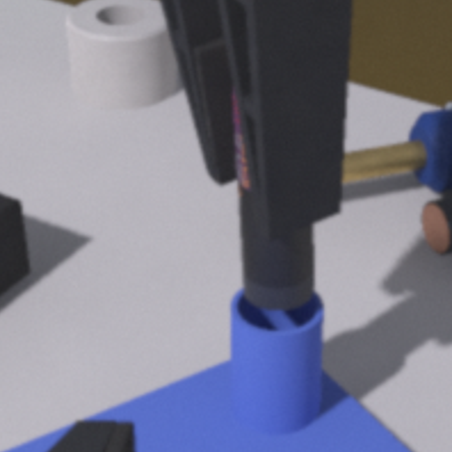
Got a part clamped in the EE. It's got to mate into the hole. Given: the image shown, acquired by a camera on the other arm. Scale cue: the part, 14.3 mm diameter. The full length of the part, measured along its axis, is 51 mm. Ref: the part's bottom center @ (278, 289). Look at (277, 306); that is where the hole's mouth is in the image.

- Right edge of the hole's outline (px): (317, 306)
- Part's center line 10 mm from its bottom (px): (277, 249)
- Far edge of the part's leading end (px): (279, 266)
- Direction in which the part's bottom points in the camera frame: [0.01, 0.78, 0.63]
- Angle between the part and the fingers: 5 deg
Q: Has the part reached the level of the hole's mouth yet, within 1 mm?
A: No
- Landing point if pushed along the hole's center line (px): (278, 305)
